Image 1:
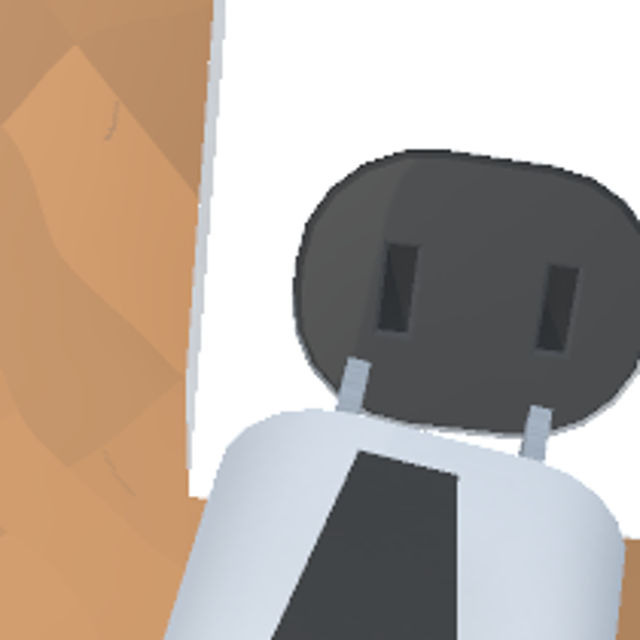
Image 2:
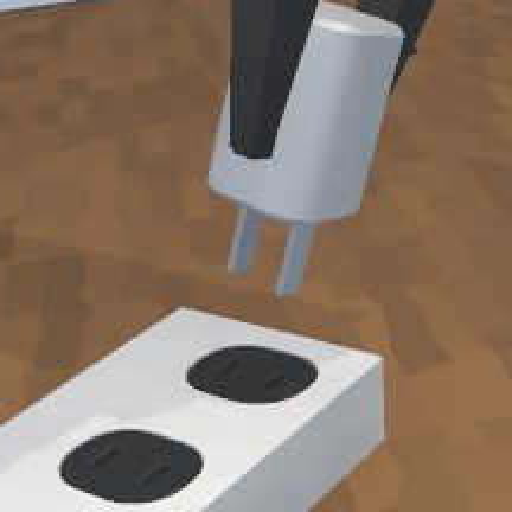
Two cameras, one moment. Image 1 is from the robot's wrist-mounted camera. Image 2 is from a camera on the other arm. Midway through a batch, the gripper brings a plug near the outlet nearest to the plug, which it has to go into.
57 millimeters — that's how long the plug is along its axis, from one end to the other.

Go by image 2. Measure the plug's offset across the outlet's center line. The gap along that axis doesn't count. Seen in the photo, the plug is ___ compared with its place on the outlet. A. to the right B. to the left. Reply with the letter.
A

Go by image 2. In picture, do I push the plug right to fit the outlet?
No

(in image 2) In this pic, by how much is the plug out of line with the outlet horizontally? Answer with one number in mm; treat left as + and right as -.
-3.9 mm

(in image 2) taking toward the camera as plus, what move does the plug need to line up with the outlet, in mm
-3.5 mm

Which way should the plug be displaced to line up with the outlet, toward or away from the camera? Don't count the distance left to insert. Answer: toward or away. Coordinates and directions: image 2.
away

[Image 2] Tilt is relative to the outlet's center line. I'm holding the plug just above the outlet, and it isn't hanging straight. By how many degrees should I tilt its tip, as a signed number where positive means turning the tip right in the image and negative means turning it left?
17°

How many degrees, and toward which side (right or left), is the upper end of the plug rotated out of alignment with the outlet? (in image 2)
17° to the right

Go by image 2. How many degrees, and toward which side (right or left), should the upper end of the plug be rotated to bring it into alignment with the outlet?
17° to the left

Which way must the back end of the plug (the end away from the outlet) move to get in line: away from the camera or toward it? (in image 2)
Toward it

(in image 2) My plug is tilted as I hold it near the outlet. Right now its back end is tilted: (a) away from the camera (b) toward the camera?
a

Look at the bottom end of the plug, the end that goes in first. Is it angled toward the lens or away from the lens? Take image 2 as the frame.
toward

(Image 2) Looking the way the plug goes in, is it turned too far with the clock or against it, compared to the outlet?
With it

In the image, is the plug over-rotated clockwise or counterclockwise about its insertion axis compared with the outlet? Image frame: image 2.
clockwise

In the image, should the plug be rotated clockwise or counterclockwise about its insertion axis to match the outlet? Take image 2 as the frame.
counterclockwise
